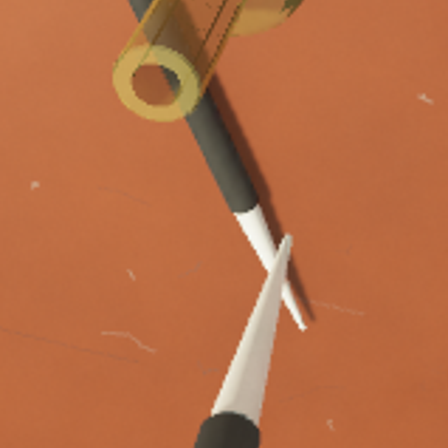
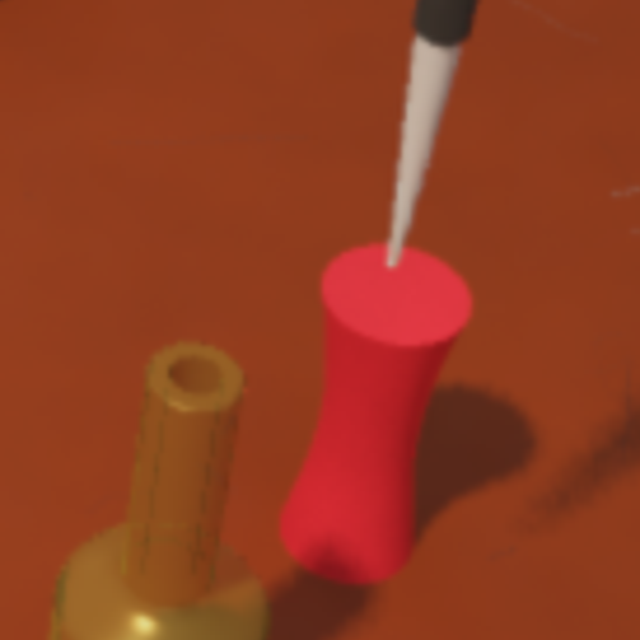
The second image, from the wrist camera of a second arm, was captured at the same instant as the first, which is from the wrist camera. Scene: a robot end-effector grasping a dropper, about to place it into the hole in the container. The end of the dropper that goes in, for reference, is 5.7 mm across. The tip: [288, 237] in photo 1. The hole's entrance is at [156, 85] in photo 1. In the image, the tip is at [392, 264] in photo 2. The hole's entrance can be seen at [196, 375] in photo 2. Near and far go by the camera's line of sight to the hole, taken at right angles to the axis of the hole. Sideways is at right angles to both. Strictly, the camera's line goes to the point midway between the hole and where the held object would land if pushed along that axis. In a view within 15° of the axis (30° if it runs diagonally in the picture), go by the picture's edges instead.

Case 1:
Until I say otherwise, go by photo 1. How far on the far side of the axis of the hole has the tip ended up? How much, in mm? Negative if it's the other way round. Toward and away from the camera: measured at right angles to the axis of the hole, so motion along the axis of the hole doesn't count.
+7
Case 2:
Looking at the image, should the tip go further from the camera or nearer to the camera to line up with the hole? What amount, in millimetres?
Nearer, 7 mm
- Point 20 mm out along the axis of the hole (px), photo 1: [114, 162]
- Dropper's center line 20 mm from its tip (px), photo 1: [260, 332]
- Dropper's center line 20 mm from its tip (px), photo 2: [418, 142]
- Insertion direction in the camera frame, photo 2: [-0.04, 0.79, 0.61]
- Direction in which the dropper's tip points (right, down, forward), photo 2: [-0.04, 0.79, 0.61]
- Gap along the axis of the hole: 13 mm
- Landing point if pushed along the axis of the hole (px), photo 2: [377, 340]
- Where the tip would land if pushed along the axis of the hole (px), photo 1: [303, 184]
